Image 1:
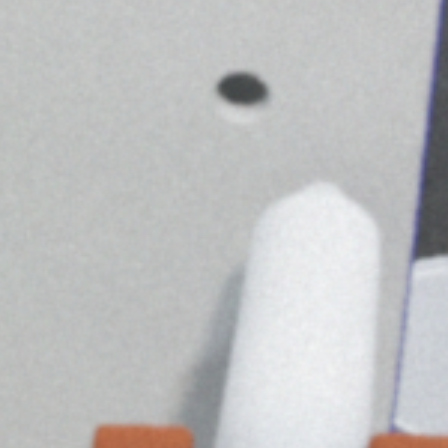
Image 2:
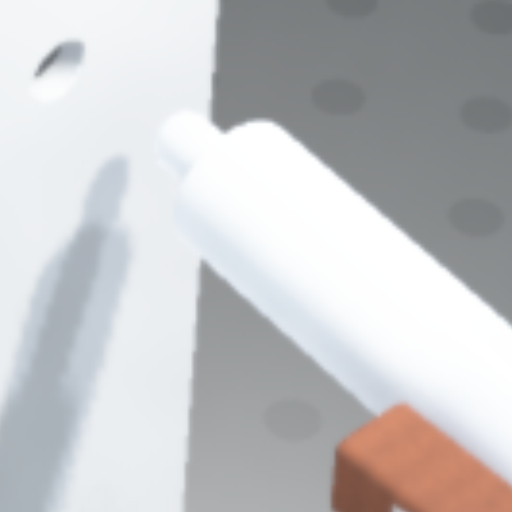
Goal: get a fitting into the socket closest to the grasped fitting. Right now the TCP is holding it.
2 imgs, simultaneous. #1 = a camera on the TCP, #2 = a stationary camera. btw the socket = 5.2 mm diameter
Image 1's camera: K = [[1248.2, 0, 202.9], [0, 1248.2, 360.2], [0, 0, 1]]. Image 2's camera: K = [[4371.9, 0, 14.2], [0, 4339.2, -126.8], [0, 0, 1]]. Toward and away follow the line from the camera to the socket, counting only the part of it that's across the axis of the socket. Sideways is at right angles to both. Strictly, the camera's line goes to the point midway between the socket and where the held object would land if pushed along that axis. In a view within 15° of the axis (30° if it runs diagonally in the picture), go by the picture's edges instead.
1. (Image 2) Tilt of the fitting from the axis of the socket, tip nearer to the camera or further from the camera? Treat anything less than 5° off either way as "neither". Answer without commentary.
neither
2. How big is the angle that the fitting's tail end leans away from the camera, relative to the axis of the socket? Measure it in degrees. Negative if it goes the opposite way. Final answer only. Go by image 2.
-2.4
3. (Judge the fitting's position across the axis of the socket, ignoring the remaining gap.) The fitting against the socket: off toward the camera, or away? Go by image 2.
away
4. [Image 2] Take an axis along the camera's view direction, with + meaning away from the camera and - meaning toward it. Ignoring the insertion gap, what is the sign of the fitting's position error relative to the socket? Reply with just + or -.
+
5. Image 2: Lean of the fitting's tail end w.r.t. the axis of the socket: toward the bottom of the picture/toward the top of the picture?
down
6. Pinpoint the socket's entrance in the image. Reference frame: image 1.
[241, 97]
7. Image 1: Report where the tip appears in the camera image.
[321, 200]
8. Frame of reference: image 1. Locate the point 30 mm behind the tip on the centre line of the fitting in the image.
[295, 422]
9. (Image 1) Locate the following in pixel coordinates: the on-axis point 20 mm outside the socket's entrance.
[231, 222]
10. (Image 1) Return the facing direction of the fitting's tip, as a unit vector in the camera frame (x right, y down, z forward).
[0.14, -0.68, 0.72]
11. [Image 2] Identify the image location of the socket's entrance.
[59, 70]
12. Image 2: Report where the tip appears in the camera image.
[174, 134]
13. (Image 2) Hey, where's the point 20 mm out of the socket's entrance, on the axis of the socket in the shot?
[235, 205]
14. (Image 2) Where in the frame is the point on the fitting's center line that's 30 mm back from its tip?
[422, 353]
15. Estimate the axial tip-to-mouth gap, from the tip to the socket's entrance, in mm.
5.2 mm
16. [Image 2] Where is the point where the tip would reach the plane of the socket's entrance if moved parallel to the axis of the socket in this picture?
[129, 100]
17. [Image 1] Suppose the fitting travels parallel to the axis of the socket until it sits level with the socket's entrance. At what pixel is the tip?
[321, 169]
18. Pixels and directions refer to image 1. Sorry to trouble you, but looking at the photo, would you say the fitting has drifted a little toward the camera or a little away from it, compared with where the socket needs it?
away
